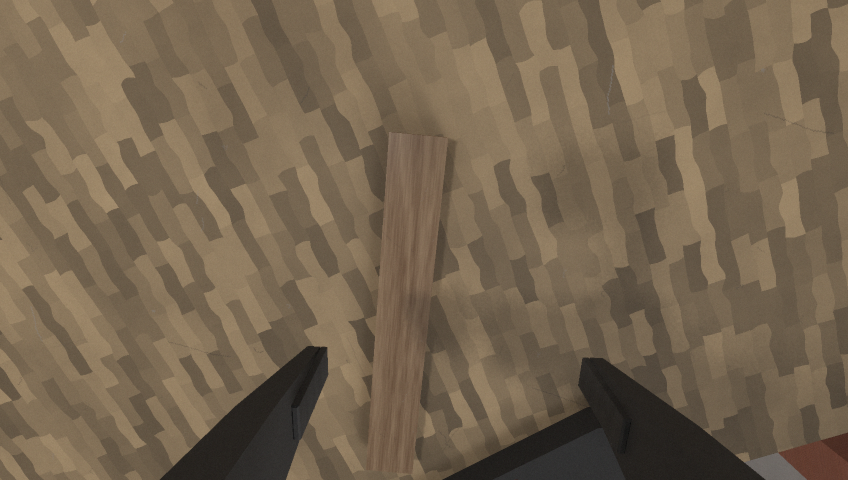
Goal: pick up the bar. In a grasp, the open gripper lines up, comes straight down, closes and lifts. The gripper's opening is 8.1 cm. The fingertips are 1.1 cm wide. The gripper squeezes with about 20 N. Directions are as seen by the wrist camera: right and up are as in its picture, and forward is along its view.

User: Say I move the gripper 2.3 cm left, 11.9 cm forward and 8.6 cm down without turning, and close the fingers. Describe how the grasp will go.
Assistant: It's held firmly, and lifts cleanly.
